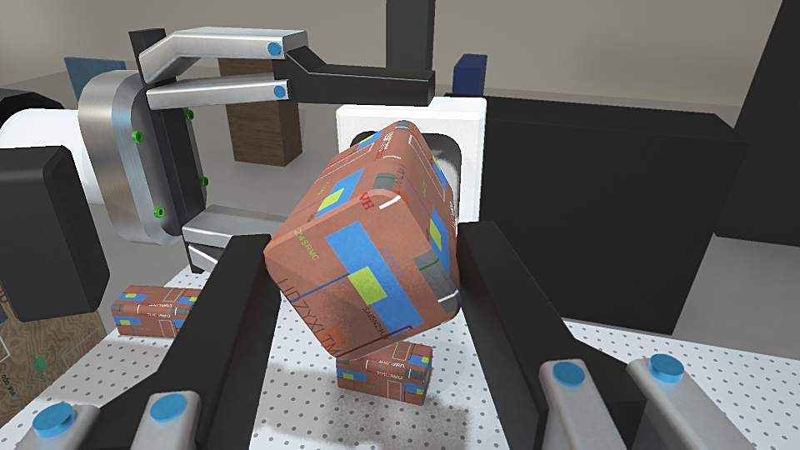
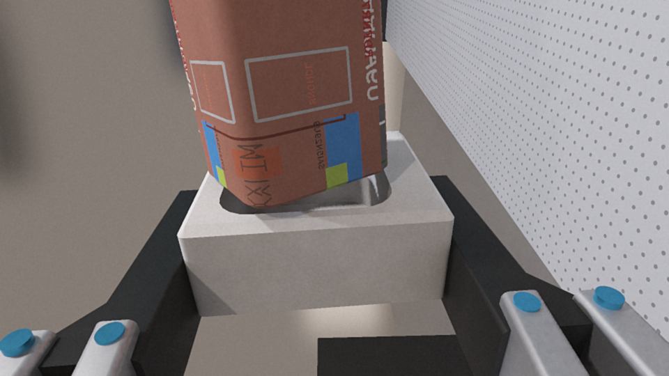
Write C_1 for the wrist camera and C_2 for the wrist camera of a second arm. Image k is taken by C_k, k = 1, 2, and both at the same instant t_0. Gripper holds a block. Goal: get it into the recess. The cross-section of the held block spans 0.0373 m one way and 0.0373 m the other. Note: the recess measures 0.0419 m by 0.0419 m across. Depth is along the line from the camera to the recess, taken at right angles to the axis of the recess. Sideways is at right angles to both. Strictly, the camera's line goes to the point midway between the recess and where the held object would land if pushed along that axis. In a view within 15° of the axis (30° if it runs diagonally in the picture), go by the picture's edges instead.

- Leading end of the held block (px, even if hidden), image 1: (391, 181)
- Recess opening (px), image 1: (404, 186)
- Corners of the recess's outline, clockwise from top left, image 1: (347, 130), (462, 134), (458, 238), (354, 230)
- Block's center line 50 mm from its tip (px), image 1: (374, 240)
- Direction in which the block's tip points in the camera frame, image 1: [0.08, -0.41, 0.91]
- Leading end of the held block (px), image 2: (295, 170)
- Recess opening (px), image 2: (306, 170)
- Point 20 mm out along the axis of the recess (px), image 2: (300, 97)
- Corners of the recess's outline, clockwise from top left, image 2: (239, 145), (370, 138), (398, 205), (212, 216)
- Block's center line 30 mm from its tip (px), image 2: (278, 47)
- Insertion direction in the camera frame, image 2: [0.03, 0.88, 0.48]
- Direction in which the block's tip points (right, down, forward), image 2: [0.09, 0.92, 0.38]
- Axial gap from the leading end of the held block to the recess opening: 2.5 mm
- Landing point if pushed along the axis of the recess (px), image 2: (296, 178)
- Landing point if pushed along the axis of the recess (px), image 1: (392, 179)

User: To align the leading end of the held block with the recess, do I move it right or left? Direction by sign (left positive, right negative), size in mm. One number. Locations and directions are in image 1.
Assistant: -5.4

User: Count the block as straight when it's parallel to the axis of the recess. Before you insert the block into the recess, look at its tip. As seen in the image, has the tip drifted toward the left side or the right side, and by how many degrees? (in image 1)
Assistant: The left side, 4.5 degrees

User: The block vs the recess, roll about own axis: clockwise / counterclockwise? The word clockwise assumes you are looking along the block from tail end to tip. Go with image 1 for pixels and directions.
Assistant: Counterclockwise

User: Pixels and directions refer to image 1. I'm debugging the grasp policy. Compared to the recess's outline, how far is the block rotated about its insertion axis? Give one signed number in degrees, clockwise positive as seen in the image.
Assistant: -29.3°

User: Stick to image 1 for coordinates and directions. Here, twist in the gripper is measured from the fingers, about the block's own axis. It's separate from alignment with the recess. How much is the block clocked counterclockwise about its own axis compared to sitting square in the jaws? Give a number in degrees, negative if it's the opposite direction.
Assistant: +28.5

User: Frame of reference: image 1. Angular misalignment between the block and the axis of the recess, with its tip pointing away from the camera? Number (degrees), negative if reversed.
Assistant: +5.9

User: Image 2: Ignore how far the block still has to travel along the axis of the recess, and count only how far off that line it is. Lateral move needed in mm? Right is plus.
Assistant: 2.8 mm

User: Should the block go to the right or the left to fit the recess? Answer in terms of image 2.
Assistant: It should go to the right.
